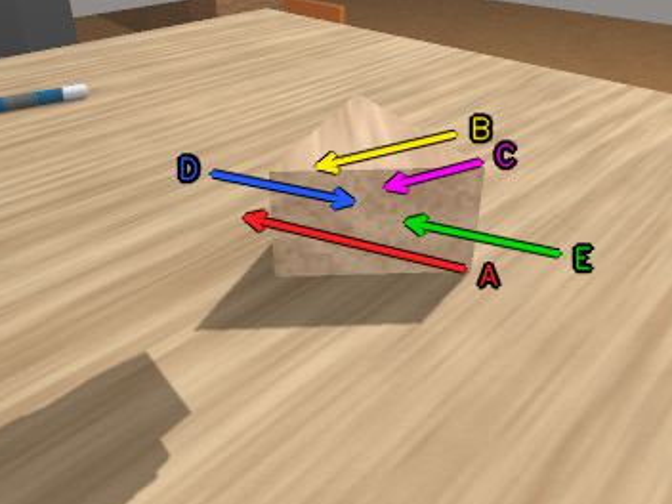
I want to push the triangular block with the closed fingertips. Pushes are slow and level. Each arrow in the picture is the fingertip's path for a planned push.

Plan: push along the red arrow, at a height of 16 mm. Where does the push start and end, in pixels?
From (463, 268) to (247, 217)

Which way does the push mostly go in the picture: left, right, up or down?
left

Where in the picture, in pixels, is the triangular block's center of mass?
(367, 189)

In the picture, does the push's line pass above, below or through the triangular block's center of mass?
Below it

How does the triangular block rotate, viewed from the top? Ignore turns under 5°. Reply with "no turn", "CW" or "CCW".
CW
